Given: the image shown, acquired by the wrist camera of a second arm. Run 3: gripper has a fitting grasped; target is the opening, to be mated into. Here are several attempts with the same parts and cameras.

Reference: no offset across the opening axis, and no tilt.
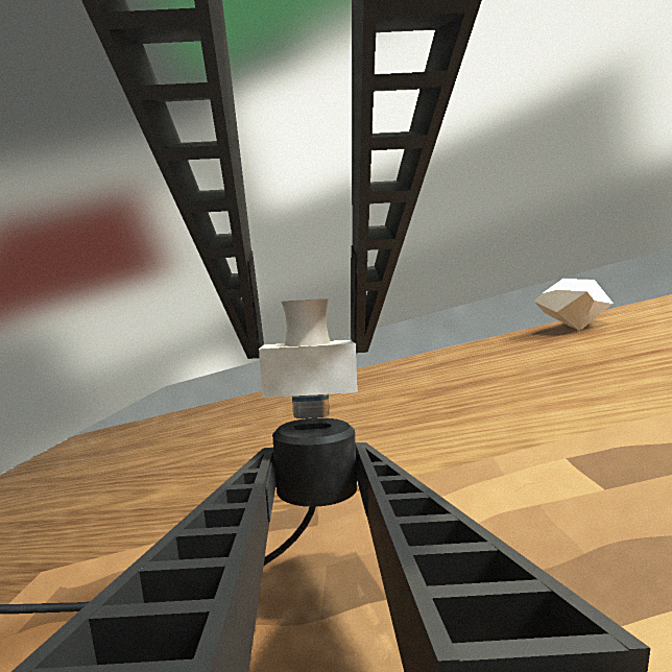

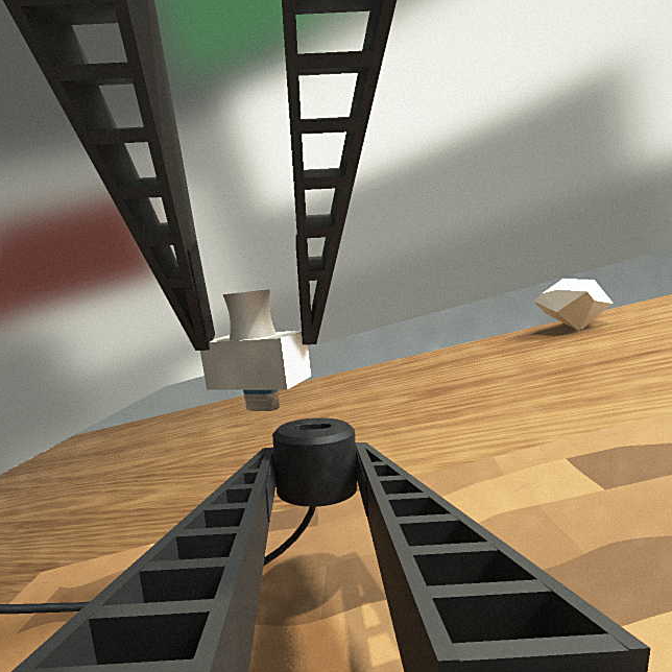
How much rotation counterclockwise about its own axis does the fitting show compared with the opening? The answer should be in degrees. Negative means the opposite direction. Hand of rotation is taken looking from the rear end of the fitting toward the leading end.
-25
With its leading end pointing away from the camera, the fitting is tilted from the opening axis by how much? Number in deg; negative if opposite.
3
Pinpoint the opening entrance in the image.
(312, 426)
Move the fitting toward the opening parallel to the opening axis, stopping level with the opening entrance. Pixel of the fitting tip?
(264, 429)

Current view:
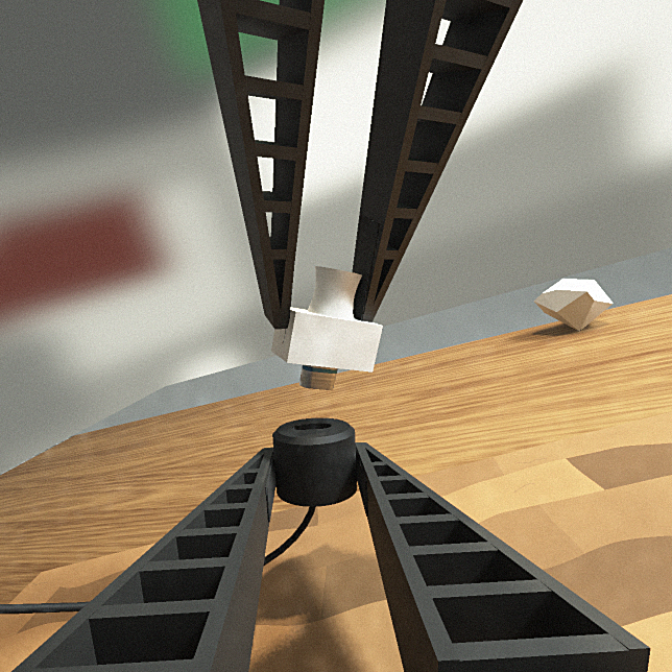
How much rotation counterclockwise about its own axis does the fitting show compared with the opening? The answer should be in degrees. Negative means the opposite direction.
21
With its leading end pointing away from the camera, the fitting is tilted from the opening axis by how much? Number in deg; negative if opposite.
4
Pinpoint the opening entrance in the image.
(312, 426)
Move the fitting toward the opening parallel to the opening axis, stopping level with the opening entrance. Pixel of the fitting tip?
(318, 425)

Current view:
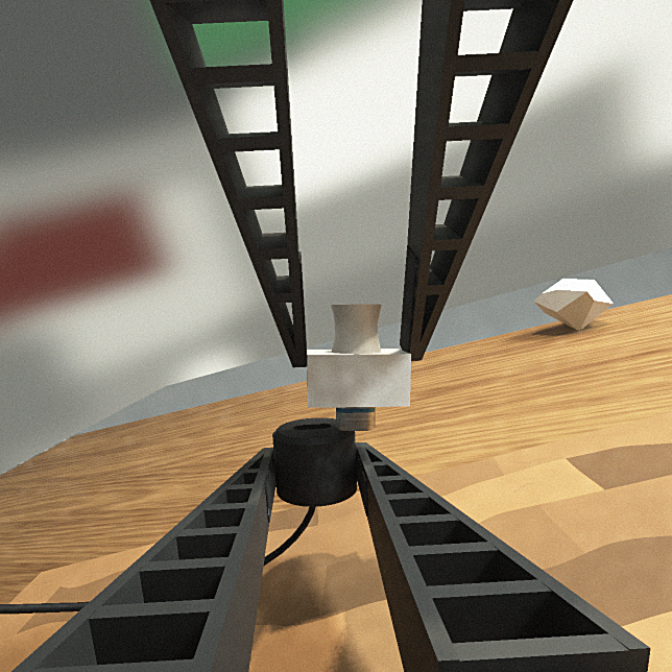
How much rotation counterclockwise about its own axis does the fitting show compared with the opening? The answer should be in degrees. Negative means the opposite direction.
0
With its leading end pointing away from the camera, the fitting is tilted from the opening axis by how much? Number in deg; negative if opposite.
0
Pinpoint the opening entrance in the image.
(312, 426)
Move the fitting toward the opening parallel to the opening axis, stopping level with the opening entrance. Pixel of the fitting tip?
(355, 432)

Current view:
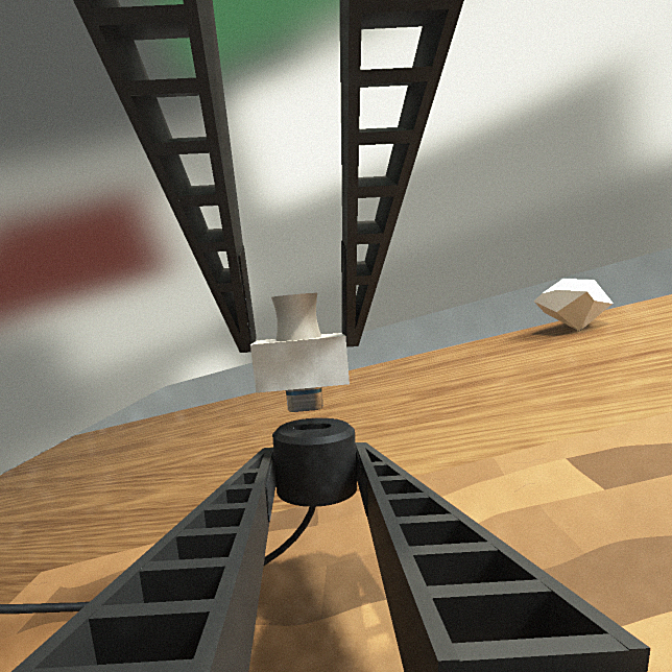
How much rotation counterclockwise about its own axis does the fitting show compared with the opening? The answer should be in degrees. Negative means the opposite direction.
0
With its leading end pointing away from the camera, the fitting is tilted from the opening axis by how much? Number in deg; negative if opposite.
1
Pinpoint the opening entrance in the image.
(312, 426)
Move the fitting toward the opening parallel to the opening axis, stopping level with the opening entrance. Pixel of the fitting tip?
(306, 425)
